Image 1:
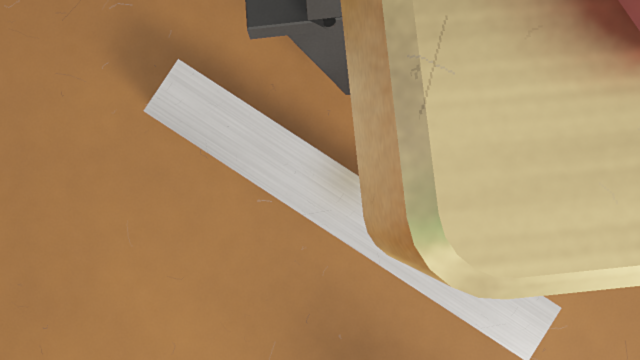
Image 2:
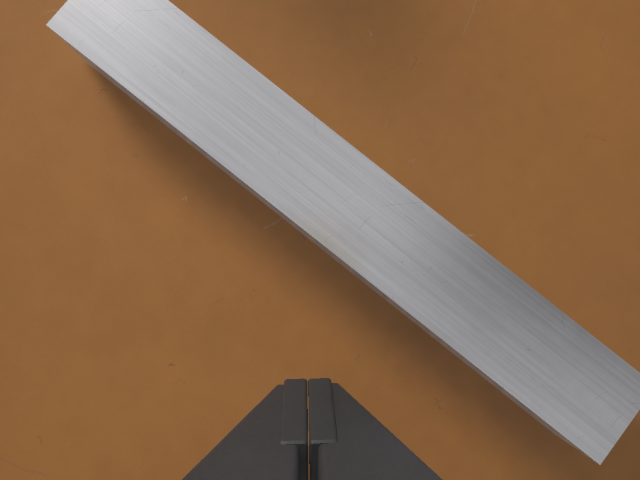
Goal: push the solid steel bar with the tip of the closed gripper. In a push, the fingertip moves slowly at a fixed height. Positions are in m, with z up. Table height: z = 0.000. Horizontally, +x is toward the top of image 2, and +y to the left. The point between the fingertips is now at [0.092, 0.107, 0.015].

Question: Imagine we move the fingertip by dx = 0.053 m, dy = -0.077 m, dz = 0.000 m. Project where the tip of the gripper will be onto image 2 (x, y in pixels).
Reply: [556, 223]

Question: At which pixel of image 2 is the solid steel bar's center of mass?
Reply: [346, 210]

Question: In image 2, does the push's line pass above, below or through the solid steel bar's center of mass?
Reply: Below it

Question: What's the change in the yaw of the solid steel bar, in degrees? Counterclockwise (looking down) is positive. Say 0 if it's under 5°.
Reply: 30
